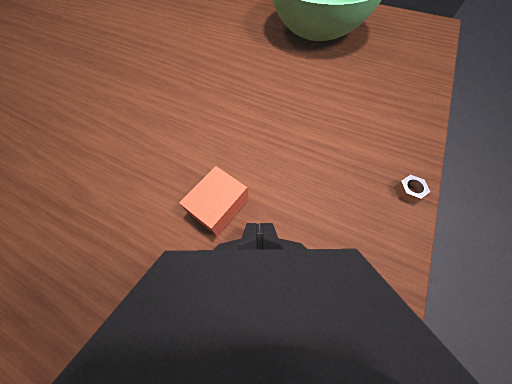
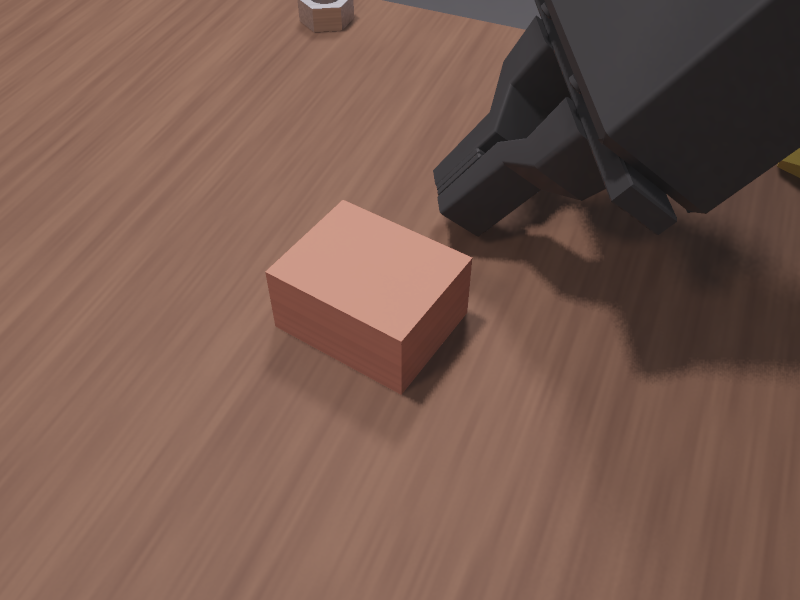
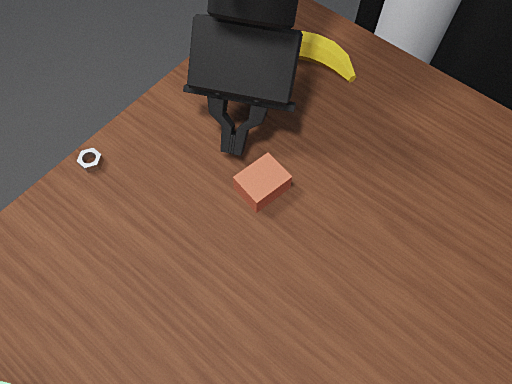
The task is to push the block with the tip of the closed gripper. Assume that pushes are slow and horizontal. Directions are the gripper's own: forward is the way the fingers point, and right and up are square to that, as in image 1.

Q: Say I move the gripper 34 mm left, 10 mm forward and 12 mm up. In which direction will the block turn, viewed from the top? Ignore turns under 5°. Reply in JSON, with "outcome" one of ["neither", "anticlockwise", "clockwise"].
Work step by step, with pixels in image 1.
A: The push goes from (259, 232) to (216, 213).
In image 1, it goes mostly left.
The center of mass is at (216, 200).
The push's line passes below the center of mass.
Pushing left, below the center of mass, turns it clockwise.
Answer: {"outcome": "clockwise"}

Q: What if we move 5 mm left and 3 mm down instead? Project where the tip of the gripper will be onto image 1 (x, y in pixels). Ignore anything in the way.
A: (253, 237)
